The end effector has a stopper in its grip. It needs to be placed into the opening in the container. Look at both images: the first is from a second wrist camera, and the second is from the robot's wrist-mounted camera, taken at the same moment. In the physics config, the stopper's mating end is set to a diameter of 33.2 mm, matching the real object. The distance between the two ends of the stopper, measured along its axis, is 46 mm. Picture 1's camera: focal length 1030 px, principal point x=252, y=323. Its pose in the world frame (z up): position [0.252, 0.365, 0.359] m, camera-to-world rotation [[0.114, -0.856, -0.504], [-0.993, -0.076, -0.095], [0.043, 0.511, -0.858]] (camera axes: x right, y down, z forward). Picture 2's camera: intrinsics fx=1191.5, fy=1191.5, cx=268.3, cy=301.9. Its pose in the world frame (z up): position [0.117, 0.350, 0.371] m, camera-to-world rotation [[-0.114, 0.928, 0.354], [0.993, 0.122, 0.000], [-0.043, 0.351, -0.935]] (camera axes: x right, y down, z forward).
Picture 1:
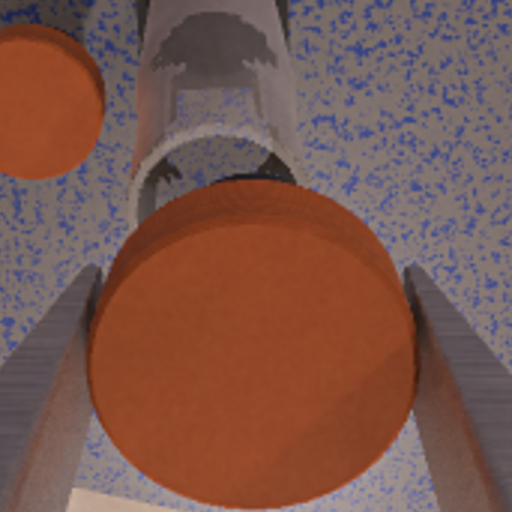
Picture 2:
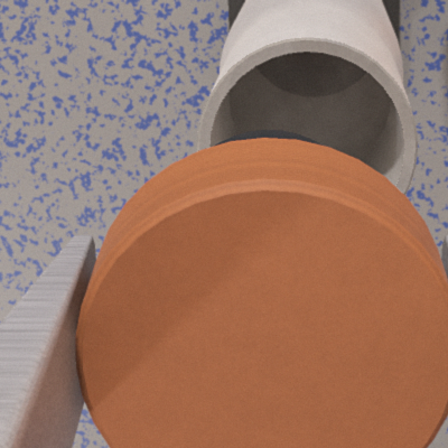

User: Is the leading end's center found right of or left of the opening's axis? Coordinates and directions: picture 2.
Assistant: Left

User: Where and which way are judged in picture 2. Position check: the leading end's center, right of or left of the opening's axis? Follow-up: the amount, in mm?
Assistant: Left, 5.5 mm

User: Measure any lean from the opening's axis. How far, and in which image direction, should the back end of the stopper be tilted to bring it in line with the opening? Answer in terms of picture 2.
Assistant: 2° to the left

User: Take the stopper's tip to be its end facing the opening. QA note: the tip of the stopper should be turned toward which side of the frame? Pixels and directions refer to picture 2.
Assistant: Right

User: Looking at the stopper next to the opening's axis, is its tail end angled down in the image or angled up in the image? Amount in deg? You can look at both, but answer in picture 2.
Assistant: Down, 5 deg

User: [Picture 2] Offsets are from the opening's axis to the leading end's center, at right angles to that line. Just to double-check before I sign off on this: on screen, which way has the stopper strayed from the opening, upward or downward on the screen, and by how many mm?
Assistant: Downward, 5.0 mm

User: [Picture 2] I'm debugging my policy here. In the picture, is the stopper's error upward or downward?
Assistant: Downward
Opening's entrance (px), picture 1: x=220, y=214
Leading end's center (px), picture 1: x=252, y=252
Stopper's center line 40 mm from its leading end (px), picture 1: x=252, y=355
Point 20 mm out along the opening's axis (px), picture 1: x=221, y=259
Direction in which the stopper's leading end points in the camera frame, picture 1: [0.00, -0.43, 0.90]
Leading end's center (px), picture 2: x=268, y=221
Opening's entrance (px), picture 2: x=306, y=149
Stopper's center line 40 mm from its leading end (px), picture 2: x=268, y=341
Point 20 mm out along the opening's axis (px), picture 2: x=305, y=179
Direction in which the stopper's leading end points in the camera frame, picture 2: [0.00, -0.43, 0.90]
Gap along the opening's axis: 27.0 mm
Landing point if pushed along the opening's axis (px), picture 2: x=275, y=177
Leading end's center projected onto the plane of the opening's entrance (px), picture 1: x=247, y=191

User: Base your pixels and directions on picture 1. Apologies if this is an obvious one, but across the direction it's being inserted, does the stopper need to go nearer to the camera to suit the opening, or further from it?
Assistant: further

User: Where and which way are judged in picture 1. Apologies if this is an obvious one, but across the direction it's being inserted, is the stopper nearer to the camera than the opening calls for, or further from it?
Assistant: nearer

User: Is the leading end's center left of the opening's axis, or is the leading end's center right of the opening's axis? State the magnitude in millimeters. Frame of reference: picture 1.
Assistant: Right, 5.7 mm

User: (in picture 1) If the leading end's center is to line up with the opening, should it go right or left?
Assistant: Left
